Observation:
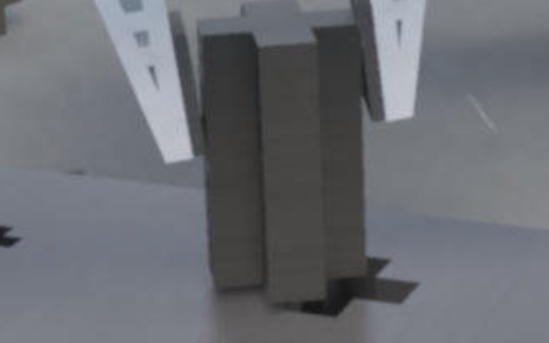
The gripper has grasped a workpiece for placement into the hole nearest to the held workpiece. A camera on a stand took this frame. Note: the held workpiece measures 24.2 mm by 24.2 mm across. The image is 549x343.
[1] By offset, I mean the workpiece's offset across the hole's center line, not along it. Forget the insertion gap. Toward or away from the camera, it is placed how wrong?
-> Too far away from the camera

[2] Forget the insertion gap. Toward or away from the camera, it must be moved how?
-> Toward the camera

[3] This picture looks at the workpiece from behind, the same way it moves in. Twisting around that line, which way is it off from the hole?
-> Counterclockwise.

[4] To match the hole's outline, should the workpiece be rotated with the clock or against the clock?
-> with

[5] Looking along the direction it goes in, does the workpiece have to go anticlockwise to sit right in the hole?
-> No

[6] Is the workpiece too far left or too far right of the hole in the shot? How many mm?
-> Left, 8 mm
